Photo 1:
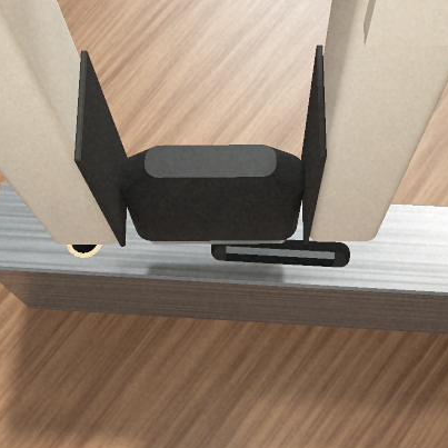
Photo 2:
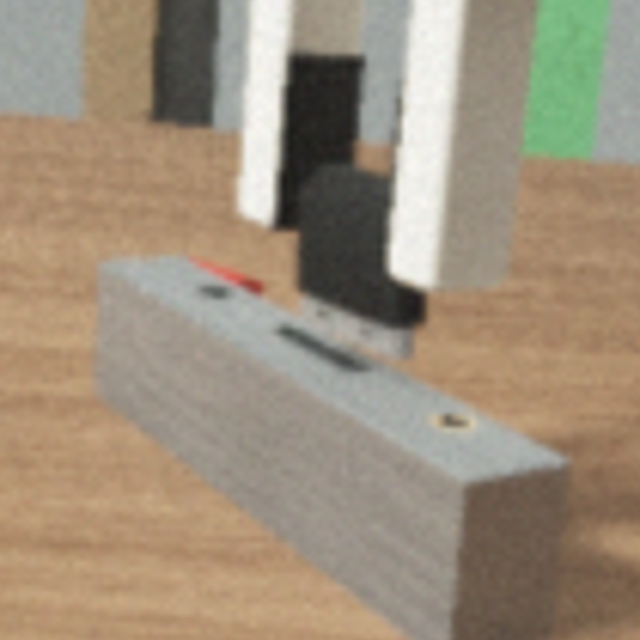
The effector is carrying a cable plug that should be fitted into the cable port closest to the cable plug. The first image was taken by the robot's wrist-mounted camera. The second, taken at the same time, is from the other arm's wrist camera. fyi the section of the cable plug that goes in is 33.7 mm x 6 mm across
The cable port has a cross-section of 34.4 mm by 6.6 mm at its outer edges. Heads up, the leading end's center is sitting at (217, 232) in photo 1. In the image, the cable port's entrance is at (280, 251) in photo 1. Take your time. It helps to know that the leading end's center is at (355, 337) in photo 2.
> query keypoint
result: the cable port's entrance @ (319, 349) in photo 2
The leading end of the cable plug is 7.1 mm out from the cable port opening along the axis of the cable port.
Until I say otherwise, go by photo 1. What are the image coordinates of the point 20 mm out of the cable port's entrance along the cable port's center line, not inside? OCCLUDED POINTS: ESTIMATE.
(284, 218)

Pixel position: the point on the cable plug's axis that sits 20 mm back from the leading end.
(213, 194)

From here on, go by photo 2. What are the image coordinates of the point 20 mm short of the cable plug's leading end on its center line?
(361, 242)

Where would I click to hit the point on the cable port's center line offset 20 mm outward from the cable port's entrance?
(326, 258)

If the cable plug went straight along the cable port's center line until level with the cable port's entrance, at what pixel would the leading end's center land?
(353, 370)

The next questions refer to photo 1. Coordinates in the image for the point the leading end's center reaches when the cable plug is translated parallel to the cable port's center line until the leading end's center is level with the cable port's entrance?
(218, 243)

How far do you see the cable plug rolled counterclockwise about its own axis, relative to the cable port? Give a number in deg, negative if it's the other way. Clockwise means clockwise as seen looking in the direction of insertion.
3.9

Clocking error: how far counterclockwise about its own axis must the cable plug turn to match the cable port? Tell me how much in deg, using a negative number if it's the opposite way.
-3.9

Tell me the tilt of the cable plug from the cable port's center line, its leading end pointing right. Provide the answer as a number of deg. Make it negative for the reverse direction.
-0.5

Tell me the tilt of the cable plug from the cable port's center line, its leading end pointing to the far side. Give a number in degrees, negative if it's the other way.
-0.5

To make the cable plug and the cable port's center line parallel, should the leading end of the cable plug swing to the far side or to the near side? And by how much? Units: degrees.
0.5° to the far side

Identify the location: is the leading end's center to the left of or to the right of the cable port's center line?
Left

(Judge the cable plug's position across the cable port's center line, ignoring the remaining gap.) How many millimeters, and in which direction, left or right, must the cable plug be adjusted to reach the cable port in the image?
15.3 mm, right

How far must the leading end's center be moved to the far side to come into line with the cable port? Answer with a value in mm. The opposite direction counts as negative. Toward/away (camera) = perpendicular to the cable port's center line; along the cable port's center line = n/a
-2.1

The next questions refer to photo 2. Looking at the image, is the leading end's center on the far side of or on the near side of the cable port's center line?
Near side
